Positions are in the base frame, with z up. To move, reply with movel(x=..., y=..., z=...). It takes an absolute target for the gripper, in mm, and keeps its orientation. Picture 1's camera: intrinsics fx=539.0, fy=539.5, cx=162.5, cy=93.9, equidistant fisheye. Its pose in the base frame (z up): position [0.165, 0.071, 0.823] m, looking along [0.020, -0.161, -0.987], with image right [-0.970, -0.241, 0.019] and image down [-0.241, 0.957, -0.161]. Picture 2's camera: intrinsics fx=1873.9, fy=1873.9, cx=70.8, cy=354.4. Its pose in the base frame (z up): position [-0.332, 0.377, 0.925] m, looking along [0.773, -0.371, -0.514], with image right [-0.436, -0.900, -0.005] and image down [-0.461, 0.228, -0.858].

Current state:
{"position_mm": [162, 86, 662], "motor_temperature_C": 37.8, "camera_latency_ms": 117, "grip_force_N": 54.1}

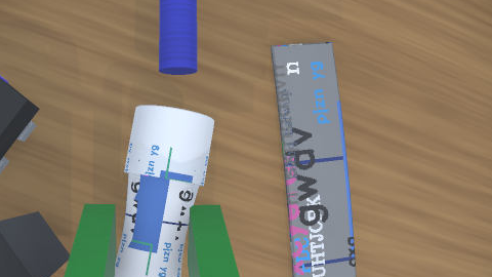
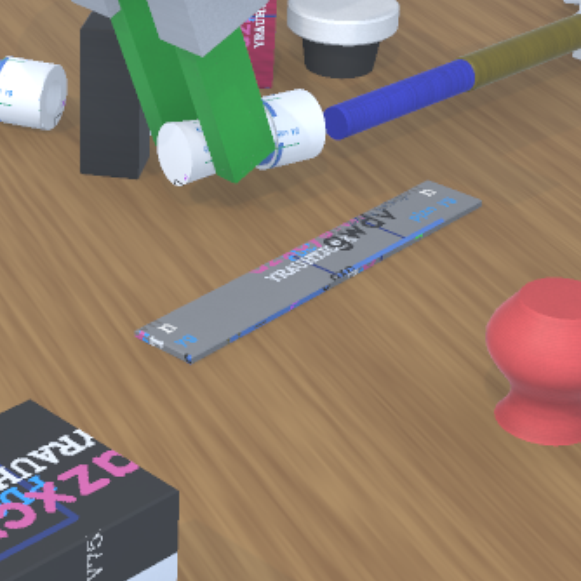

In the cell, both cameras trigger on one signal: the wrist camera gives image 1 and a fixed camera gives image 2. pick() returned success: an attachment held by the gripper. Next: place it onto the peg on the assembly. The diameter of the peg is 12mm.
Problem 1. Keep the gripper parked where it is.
movel(x=162, y=86, z=662)
